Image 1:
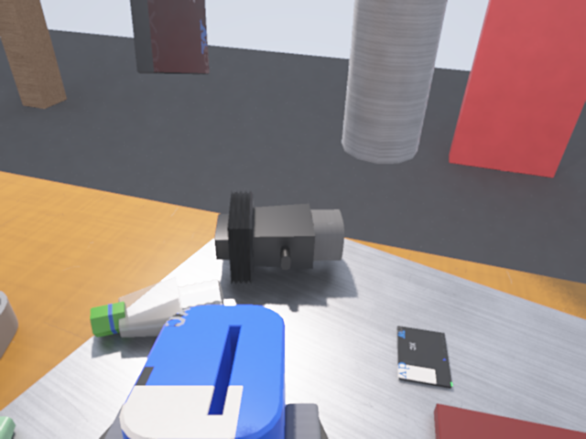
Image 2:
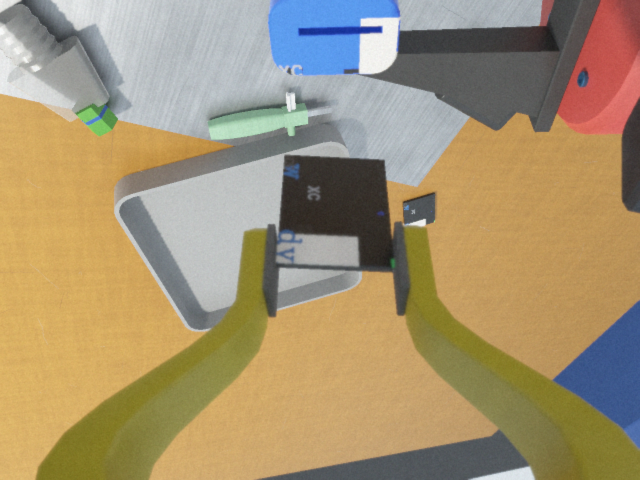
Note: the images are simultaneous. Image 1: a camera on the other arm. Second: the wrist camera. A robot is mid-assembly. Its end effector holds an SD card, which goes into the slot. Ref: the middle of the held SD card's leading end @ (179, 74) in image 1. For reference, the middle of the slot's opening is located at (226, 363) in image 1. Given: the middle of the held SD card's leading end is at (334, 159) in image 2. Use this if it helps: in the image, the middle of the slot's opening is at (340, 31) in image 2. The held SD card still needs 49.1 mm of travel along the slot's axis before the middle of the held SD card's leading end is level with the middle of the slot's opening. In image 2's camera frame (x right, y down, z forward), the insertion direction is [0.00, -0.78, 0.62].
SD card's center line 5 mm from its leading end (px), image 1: (177, 37)
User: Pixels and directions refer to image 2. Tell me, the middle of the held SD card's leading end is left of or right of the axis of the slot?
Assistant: left
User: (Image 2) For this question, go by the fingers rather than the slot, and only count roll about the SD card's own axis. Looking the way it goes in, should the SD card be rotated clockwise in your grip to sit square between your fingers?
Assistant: No
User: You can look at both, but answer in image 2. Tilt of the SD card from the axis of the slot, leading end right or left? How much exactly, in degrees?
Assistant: 0 deg
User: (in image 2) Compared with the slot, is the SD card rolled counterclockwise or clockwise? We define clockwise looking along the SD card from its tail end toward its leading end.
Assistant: clockwise
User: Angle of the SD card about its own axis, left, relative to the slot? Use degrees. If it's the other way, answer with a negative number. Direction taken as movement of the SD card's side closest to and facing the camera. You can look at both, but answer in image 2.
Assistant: -5
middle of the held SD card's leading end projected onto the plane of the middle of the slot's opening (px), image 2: (332, 46)
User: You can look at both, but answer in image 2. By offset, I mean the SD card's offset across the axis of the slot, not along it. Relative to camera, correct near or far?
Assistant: Near
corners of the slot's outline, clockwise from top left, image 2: (298, 28), (382, 25), (382, 33), (298, 36)
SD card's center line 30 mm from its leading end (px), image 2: (335, 259)
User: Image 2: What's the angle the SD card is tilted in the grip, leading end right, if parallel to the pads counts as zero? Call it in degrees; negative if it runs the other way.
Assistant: 0
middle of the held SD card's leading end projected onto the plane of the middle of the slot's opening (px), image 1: (202, 354)
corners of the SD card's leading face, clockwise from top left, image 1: (137, 73), (154, 73), (209, 74), (197, 74)
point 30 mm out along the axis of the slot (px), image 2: (342, 94)
